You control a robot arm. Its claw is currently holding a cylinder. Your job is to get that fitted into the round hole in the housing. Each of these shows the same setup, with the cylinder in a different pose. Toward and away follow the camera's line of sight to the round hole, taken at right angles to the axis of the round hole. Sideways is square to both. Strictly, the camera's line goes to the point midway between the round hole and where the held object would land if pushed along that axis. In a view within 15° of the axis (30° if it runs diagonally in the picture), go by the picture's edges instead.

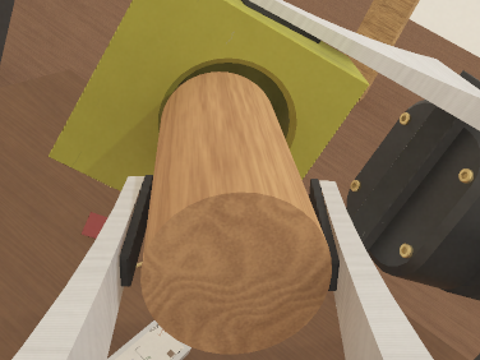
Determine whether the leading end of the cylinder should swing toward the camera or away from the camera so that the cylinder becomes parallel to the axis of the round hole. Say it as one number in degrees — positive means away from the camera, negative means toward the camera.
-1
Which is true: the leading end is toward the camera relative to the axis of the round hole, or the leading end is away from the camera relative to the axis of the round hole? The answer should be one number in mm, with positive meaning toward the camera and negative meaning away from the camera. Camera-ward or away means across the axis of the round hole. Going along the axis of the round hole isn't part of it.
0
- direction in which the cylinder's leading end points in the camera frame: [-0.09, -0.31, 0.94]

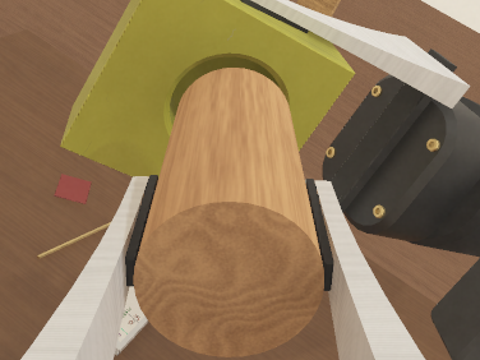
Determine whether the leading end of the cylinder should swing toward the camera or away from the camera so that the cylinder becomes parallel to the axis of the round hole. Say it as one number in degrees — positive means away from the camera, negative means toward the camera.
-6
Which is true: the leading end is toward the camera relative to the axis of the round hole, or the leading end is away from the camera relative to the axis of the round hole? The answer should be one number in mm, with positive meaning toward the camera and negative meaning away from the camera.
+5
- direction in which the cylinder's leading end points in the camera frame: [-0.01, -0.35, 0.94]

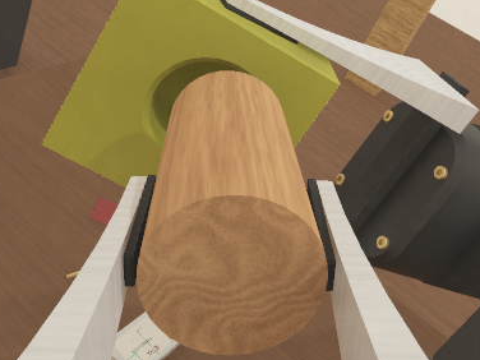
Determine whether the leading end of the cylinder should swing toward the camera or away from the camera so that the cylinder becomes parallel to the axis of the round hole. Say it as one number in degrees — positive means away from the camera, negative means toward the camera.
-2
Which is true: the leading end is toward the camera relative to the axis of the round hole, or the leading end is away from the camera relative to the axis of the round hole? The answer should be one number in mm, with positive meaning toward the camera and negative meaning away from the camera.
+4
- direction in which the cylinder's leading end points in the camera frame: [-0.04, -0.32, 0.94]

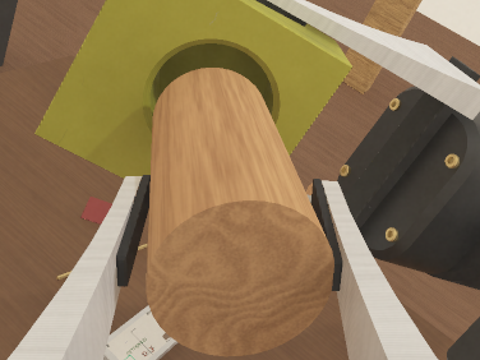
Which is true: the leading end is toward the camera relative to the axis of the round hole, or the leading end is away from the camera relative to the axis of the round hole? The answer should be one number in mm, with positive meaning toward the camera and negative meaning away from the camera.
-3
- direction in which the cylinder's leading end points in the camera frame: [-0.14, -0.35, 0.93]

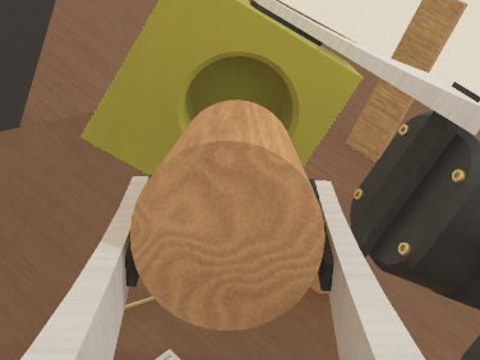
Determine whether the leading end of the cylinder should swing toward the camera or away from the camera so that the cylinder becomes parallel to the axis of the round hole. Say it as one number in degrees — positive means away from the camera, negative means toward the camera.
-9
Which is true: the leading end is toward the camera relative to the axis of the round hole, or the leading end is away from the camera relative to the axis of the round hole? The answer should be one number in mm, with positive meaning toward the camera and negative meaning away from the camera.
-6
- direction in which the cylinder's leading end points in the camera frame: [0.00, -0.08, 1.00]

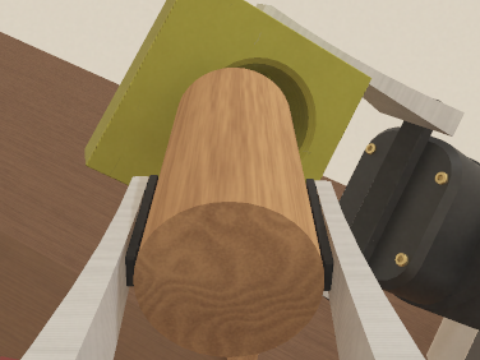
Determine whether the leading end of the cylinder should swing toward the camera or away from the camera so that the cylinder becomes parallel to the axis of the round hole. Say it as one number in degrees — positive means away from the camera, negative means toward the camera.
-8
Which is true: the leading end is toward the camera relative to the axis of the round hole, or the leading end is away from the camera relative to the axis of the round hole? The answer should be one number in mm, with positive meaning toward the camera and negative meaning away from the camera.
+10
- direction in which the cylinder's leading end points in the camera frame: [-0.01, -0.35, 0.94]

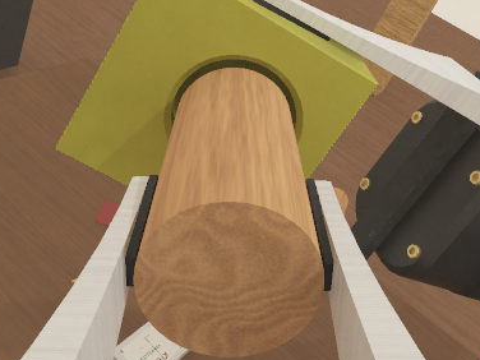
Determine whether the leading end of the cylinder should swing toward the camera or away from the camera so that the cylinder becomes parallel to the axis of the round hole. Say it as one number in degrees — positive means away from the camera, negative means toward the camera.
0
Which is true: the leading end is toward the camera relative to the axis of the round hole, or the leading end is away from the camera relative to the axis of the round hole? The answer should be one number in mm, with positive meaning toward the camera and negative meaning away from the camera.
0
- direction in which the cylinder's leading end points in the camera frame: [-0.01, -0.35, 0.94]
